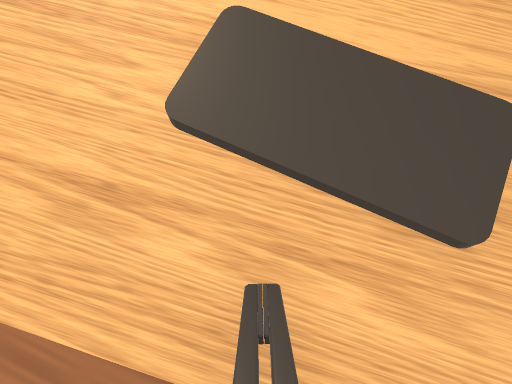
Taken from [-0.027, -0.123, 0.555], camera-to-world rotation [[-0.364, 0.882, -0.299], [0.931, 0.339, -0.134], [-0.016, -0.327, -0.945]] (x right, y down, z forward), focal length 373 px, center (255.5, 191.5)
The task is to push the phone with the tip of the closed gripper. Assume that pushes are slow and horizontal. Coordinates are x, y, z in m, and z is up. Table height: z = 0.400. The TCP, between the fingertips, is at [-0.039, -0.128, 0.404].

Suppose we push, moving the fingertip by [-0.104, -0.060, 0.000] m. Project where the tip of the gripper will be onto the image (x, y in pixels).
[224, 41]

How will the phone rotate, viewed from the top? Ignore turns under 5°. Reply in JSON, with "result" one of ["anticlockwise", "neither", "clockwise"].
{"result": "clockwise"}
